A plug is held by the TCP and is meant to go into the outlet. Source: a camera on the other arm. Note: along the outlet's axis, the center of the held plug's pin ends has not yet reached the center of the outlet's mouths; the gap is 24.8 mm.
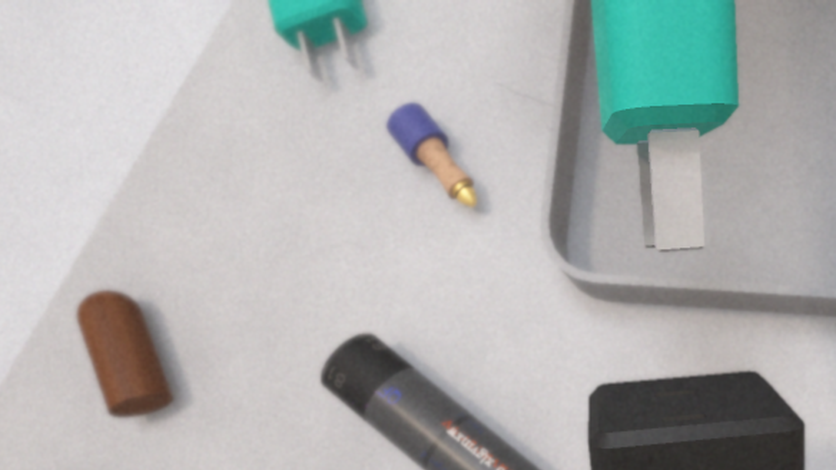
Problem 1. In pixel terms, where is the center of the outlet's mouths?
(678, 404)
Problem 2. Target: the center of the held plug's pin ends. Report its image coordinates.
(672, 248)
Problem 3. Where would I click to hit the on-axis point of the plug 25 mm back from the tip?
(660, 54)
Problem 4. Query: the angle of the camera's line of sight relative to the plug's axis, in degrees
87 degrees
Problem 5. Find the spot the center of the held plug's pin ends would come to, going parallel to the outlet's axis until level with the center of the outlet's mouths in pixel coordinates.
(681, 415)
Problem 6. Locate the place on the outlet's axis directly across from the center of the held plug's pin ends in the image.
(669, 245)
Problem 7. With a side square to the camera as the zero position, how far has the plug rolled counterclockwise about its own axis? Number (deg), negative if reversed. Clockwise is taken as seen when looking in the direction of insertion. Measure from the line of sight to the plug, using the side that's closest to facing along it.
9
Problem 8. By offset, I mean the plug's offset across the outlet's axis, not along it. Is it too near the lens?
Yes
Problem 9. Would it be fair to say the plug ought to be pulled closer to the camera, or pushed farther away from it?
pushed
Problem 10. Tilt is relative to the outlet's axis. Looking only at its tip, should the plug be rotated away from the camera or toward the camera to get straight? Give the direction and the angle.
Away from the camera, 2°
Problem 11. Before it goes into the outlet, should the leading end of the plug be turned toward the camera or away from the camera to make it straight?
away
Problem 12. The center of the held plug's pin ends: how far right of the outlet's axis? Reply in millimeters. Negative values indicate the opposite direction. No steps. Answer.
0
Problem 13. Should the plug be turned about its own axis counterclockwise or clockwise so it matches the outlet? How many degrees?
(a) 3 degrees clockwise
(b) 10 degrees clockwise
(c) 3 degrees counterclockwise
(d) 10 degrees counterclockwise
a
